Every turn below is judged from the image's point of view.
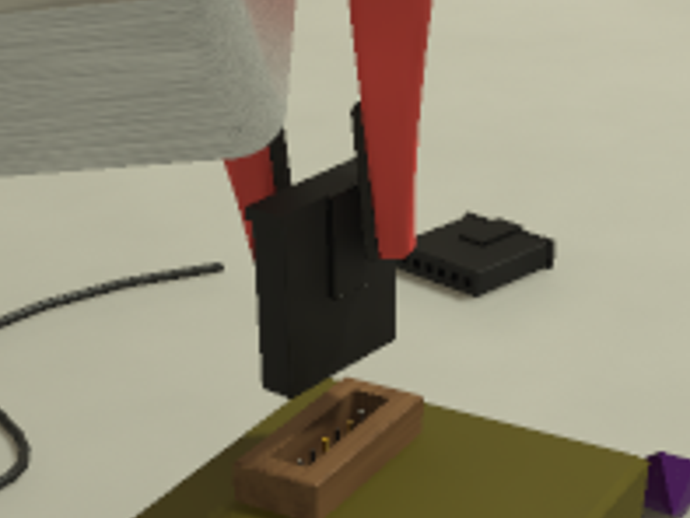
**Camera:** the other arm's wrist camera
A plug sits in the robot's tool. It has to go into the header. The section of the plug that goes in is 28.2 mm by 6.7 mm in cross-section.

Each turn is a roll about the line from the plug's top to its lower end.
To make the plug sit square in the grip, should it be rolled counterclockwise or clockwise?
counterclockwise
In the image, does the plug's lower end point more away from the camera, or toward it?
away
